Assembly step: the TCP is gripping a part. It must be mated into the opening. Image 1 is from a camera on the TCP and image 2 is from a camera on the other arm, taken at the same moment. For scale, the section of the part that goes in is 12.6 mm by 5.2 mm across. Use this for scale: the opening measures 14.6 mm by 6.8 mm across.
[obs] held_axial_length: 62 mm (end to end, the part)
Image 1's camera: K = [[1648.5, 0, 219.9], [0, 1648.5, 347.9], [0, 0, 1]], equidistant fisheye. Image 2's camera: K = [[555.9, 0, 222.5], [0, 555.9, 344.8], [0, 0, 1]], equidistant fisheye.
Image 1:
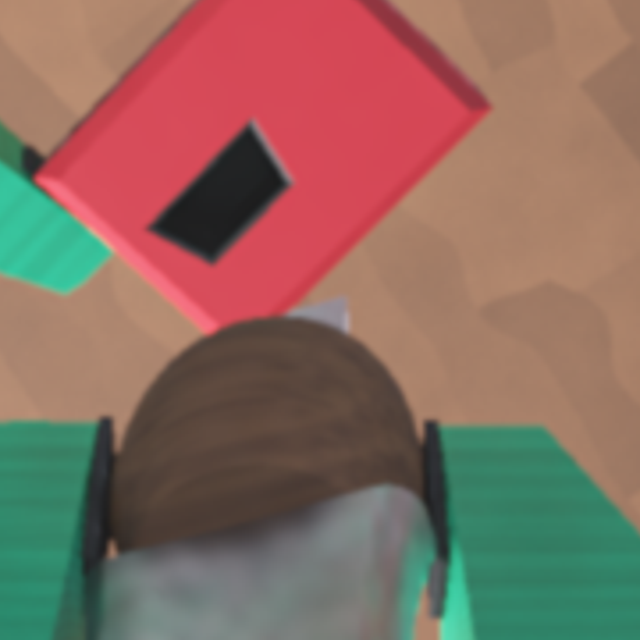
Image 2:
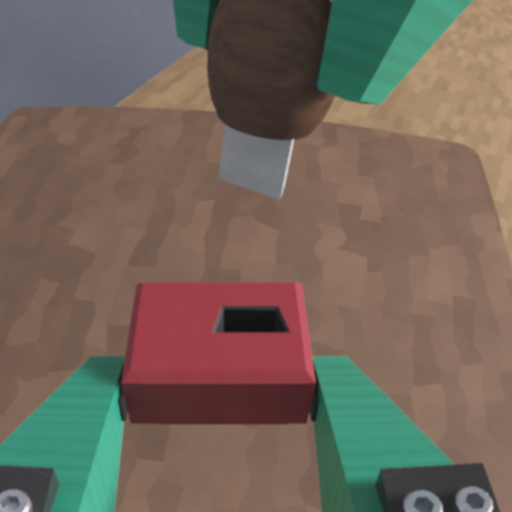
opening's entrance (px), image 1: [225, 199]
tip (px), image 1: [286, 340]
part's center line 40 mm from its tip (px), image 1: [253, 590]
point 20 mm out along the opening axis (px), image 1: [219, 251]
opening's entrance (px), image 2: [250, 318]
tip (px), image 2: [254, 183]
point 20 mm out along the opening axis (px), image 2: [254, 242]
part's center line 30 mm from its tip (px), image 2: [280, 29]
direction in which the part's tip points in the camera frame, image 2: [-0.11, 0.68, 0.73]
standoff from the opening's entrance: 27.5 mm
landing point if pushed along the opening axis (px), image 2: [249, 291]
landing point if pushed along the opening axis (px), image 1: [284, 255]

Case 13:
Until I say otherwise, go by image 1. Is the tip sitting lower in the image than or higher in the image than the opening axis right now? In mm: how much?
lower, 5.8 mm

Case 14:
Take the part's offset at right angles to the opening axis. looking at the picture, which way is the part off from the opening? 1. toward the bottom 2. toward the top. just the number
1

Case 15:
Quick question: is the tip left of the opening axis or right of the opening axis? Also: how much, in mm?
right, 6.0 mm

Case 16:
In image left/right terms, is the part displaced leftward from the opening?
No

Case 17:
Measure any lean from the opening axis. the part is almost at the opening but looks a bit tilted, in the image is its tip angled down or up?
its tip is angled up.

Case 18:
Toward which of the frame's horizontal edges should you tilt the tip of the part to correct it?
Toward the bottom edge

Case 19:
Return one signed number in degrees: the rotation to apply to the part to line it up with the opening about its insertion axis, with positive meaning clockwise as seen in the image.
-27.5

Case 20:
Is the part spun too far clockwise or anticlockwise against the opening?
clockwise

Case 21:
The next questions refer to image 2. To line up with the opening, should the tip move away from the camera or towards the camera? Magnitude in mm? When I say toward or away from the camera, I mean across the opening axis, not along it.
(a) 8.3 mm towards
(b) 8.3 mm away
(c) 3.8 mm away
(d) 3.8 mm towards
a

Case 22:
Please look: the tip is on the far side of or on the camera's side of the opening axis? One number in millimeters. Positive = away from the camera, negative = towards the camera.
8.3
